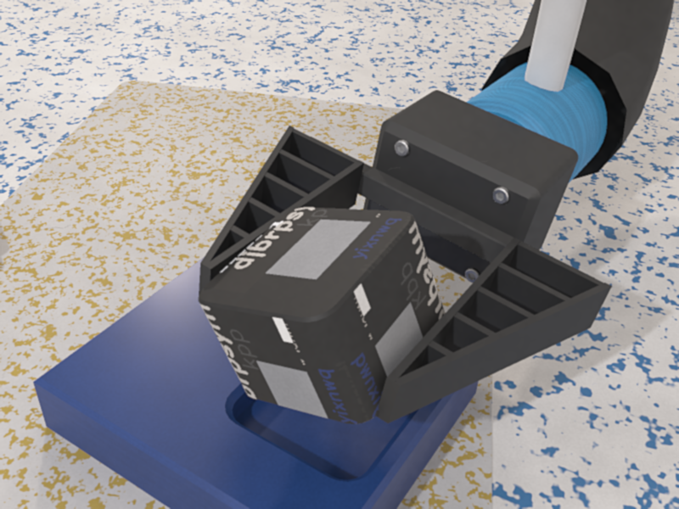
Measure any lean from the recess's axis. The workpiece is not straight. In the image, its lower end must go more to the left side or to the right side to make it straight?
left
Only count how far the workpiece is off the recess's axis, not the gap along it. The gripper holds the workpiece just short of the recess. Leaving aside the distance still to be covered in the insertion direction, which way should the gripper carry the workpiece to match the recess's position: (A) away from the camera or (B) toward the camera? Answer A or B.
A
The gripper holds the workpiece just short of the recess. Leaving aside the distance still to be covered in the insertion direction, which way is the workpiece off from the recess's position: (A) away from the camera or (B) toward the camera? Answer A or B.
B
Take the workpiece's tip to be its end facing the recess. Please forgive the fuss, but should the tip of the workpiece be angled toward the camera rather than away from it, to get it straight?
No
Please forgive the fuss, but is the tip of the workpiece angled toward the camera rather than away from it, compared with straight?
Yes
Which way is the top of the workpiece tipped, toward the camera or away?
away
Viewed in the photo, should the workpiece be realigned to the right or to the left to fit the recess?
Left
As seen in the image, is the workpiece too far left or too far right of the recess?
Too far right
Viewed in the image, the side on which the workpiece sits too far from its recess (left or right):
Right
